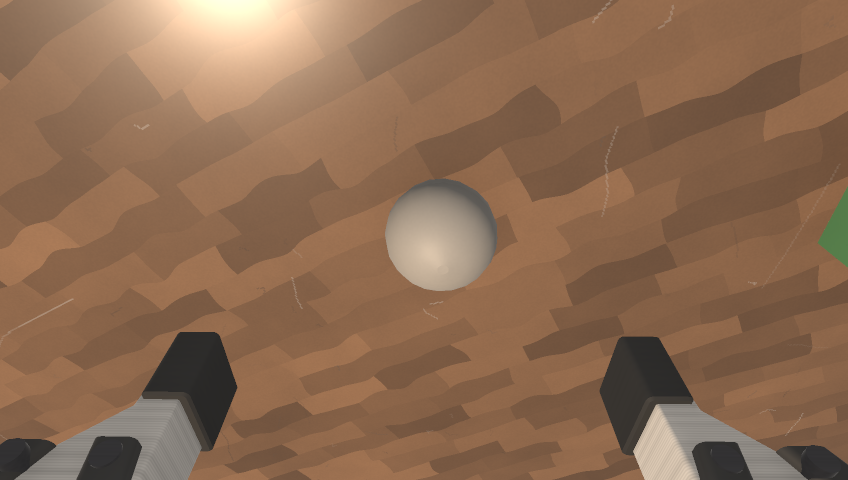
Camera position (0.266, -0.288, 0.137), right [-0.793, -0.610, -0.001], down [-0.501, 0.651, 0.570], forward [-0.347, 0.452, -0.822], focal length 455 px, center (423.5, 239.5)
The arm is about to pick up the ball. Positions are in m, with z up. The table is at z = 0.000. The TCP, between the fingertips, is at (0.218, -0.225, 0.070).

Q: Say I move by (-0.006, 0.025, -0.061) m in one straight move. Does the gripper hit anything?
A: No.

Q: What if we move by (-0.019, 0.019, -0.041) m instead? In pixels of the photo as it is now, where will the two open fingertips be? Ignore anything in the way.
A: (303, 317) and (557, 320)

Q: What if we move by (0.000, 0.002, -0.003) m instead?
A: (230, 356) and (596, 360)
